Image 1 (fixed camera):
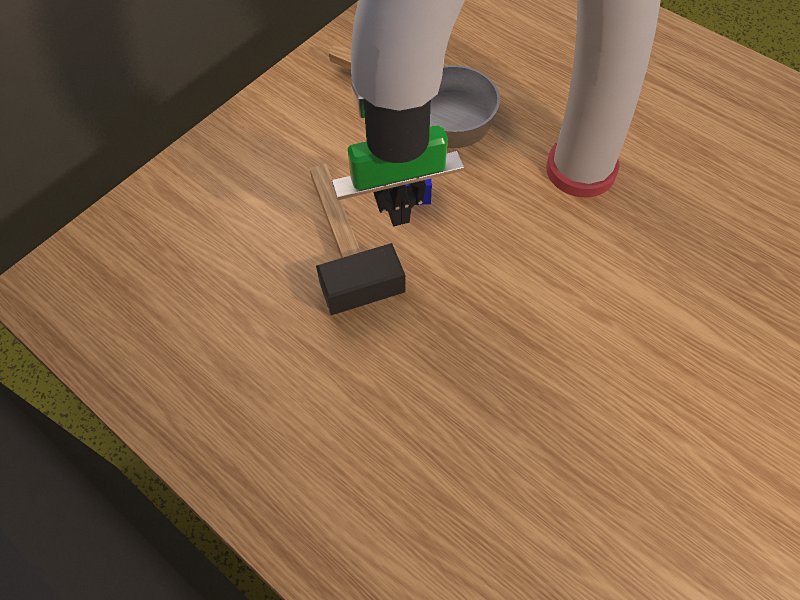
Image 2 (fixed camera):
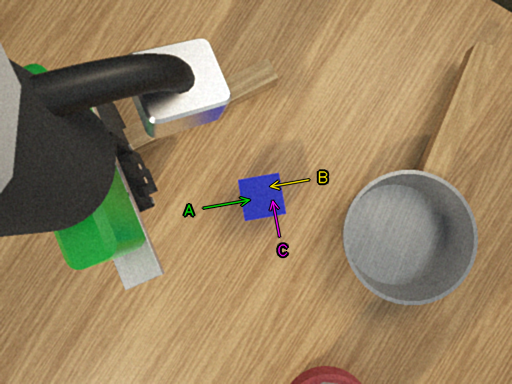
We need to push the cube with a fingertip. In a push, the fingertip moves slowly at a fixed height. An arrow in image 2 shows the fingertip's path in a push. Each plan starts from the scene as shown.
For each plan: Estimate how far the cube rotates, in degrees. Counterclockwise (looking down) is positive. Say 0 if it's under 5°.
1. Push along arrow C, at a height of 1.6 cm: 21
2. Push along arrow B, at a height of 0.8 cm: 14
